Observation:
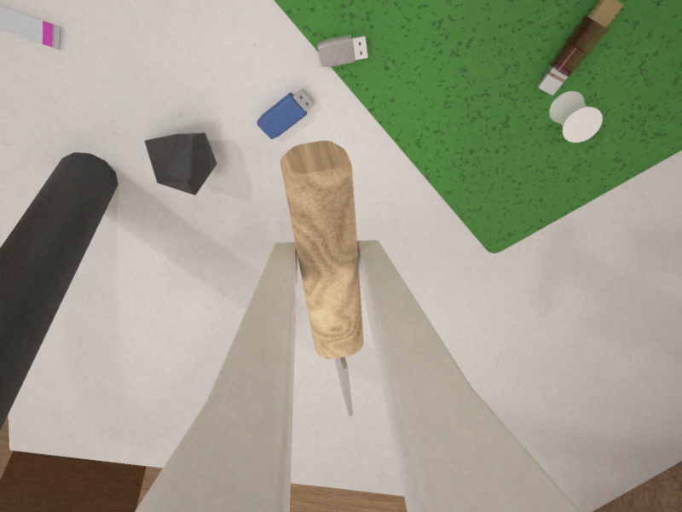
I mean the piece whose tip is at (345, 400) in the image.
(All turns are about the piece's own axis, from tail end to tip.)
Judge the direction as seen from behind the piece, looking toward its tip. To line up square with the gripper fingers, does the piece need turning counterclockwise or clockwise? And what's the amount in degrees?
9° clockwise
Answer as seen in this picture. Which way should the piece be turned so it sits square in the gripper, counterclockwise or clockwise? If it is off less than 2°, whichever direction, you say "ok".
clockwise
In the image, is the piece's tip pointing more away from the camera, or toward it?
away
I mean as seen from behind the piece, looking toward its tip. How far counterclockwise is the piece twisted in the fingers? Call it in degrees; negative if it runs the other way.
9
